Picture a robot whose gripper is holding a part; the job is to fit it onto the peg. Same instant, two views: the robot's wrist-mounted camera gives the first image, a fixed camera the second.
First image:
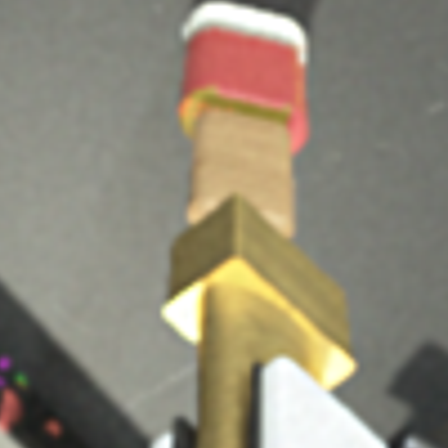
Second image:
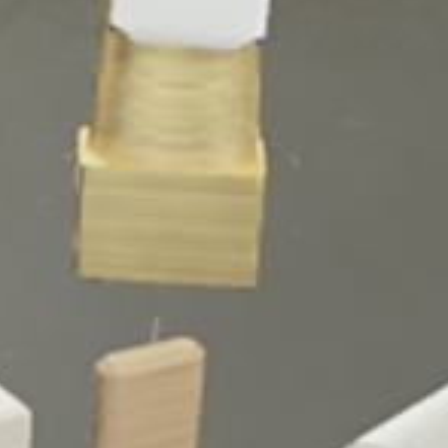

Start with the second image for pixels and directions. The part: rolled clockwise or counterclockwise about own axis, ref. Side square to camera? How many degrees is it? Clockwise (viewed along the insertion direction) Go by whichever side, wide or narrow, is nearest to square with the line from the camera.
counterclockwise, 3 deg
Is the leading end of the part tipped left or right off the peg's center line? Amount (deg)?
right, 1 deg
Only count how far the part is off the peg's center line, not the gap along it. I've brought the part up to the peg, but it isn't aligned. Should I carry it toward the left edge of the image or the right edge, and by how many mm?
The left edge, 0.7 mm
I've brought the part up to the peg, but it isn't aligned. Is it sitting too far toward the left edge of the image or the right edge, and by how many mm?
The right edge, 0.7 mm
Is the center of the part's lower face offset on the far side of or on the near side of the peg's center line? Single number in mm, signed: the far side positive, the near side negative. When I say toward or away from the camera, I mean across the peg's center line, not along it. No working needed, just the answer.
+2.6
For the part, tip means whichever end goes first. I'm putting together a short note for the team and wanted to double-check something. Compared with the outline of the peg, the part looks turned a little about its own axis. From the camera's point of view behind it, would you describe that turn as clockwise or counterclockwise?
Clockwise
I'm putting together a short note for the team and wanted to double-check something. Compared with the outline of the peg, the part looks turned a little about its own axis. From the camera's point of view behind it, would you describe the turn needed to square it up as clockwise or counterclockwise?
Counterclockwise
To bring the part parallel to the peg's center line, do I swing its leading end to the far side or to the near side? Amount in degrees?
far side, 2 deg
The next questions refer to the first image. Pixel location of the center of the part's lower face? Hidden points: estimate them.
[259, 267]
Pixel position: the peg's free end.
[240, 227]
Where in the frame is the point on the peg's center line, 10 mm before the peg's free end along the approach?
[239, 274]
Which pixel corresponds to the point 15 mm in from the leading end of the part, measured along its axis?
[260, 345]
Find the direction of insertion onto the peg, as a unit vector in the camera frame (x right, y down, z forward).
[-0.01, -0.42, 0.91]
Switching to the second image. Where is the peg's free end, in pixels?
[151, 350]
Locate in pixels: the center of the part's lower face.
[164, 264]
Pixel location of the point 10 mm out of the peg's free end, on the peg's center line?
[158, 273]
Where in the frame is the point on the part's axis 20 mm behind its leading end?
[175, 101]
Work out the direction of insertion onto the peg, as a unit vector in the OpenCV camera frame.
[-0.12, 0.85, 0.51]
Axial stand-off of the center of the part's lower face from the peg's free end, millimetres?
10.0 mm
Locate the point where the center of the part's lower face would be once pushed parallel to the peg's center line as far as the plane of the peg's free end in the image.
[157, 341]
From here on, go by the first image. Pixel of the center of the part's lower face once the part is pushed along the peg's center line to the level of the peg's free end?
[259, 220]
